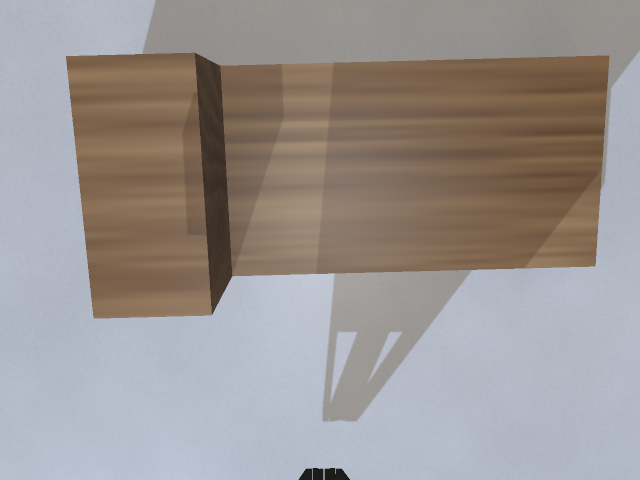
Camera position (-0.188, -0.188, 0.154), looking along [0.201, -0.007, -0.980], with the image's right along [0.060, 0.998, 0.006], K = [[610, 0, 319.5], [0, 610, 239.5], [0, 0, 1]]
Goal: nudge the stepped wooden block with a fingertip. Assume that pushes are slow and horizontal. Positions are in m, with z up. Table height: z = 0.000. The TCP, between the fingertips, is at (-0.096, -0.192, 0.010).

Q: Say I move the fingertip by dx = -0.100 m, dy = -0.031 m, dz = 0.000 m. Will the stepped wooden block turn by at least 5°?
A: Yes.
